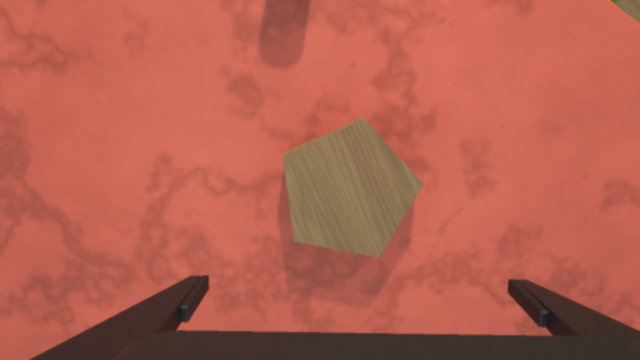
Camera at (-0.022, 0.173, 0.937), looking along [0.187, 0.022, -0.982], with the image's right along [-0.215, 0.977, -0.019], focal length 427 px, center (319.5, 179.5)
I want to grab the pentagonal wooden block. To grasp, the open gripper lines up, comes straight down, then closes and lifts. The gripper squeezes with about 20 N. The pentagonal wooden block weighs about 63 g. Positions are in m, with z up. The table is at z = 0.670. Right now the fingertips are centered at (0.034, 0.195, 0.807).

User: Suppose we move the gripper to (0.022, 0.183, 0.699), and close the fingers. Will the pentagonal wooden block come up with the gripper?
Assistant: No
